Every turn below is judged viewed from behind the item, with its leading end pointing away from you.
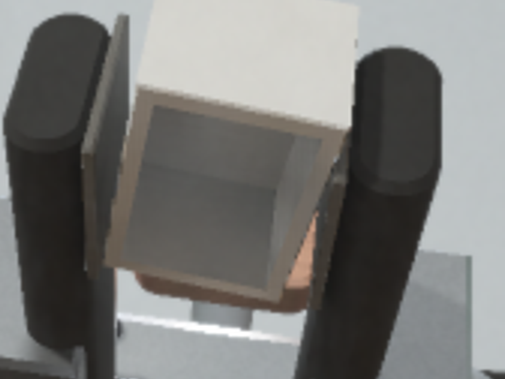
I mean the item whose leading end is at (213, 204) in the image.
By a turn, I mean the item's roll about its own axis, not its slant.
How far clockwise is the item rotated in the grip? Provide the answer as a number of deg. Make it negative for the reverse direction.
-8
